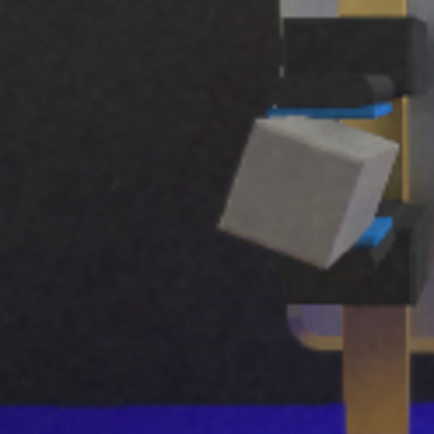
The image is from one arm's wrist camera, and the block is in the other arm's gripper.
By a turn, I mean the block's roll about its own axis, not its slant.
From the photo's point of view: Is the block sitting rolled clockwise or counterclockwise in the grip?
Clockwise

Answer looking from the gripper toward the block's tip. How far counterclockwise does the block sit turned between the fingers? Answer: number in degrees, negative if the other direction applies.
20

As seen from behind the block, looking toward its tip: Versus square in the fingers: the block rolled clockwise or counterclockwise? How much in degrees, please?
Counterclockwise, 20 degrees

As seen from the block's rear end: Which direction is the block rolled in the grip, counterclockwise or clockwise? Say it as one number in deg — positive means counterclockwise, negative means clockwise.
20
